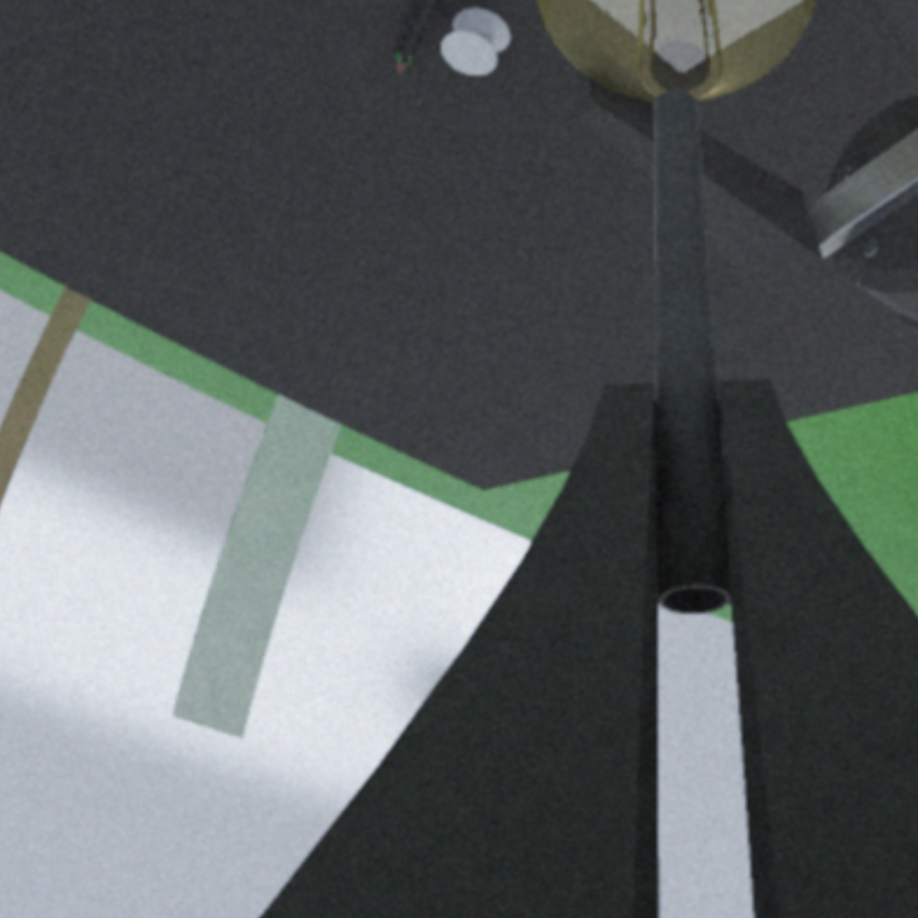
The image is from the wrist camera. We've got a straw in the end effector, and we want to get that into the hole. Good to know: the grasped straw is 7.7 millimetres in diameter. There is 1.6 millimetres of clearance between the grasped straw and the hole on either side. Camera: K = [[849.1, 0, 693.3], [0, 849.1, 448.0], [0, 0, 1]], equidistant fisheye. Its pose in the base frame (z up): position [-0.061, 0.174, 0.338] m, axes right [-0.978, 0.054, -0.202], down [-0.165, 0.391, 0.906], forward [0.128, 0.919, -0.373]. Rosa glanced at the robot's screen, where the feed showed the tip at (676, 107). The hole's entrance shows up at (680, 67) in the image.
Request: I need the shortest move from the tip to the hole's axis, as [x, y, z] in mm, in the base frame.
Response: [-0.9, -4.1, -1.1]
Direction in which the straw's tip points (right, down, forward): [-0.03, -0.83, 0.56]
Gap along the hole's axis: 6.9 mm
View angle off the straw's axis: 33 deg
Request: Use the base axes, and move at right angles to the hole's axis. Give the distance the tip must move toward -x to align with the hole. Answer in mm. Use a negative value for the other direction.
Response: 0.9
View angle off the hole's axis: 30 deg
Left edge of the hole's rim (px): (649, 68)
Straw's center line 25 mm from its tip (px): (679, 194)
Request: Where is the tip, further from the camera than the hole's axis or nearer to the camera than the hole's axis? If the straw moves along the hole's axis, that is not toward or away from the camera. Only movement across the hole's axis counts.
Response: Further
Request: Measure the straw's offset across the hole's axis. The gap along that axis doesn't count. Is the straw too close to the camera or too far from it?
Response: Too far
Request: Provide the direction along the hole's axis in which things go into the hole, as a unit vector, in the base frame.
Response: [0.24, 0.20, -0.95]
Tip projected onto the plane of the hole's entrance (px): (675, 87)
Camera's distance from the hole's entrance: 15.6 cm
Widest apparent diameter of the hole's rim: 61 px
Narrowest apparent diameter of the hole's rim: 51 px
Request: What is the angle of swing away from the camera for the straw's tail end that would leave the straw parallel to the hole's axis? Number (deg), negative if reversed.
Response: 0
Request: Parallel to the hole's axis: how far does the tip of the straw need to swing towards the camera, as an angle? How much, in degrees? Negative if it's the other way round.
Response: 0
